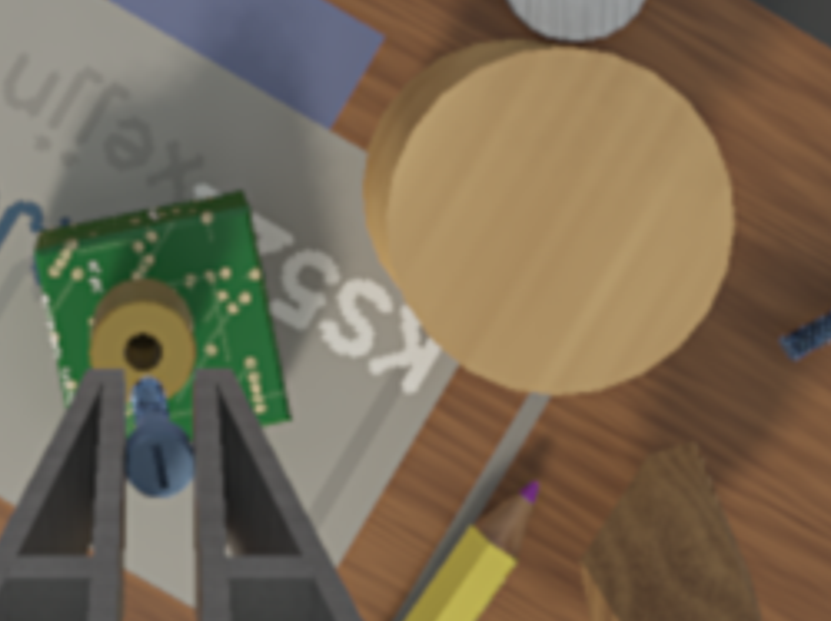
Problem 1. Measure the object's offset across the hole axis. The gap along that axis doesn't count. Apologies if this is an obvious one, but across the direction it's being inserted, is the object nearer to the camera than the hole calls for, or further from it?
nearer
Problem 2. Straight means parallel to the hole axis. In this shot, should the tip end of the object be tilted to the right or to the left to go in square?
It should be tilted to the right.
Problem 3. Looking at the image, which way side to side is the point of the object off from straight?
Left
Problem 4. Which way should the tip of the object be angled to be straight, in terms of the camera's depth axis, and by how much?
Away from the camera, 6°
